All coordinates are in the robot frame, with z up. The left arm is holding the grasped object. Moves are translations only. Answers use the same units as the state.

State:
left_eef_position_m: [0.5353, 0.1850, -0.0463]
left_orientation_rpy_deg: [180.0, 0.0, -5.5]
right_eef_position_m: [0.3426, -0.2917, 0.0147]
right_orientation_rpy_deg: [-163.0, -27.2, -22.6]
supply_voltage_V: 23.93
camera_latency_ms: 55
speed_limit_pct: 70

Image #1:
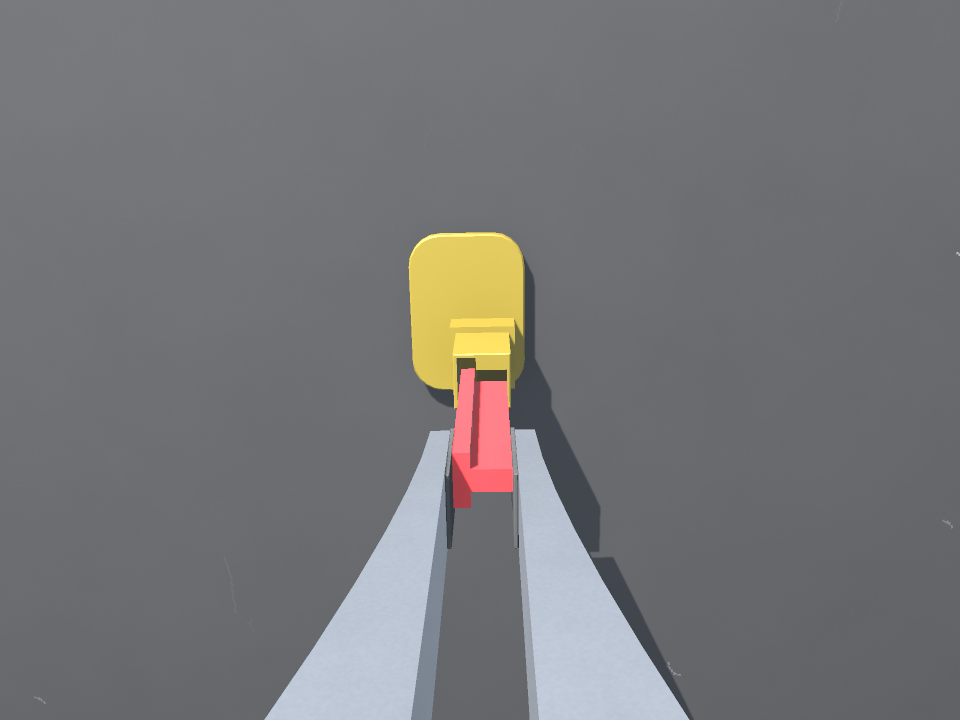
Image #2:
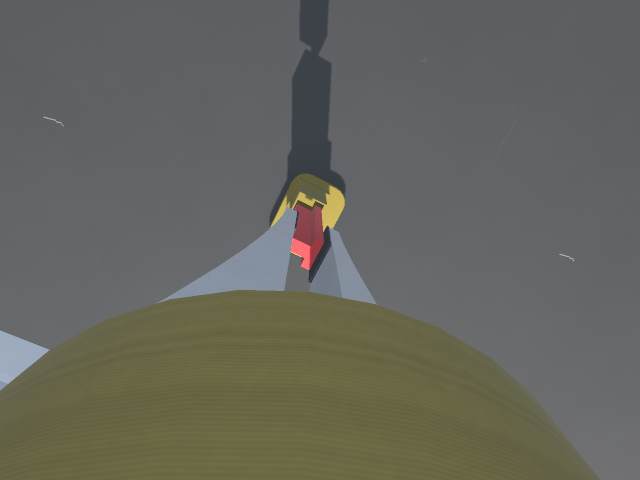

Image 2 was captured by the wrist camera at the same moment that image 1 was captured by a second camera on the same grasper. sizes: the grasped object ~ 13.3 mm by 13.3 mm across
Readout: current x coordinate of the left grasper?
0.5353
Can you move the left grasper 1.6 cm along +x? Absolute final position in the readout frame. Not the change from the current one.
[0.5513, 0.1850, -0.0463]
